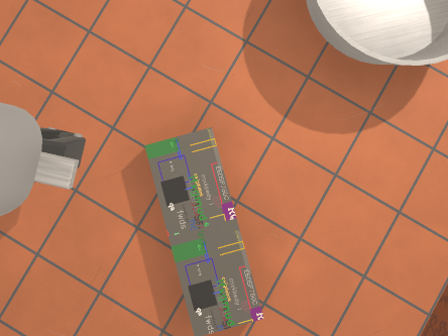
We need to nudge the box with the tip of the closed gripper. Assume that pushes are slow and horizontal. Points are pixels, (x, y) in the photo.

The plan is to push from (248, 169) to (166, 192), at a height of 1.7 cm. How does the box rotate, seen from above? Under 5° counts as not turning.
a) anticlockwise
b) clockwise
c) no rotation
a
